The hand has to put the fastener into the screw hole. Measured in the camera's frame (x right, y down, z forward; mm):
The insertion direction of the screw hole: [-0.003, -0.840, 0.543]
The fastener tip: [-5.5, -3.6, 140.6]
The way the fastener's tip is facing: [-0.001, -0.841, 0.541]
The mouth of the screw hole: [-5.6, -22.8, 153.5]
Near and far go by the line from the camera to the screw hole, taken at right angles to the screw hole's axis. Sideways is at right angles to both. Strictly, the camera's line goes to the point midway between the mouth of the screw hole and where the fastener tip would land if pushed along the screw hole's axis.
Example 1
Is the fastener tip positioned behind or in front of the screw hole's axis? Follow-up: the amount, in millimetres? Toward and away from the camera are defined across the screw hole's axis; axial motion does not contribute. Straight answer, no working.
0.5 mm in front

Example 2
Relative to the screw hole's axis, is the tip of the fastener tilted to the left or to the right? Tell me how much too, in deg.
0°

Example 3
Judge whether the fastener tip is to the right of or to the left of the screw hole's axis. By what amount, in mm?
0.0 mm
